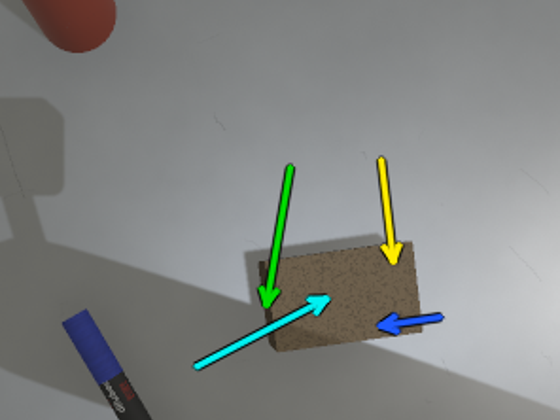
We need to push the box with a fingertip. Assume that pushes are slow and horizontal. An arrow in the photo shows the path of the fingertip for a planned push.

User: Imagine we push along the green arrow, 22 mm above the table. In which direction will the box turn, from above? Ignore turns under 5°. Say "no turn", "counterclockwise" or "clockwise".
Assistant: counterclockwise
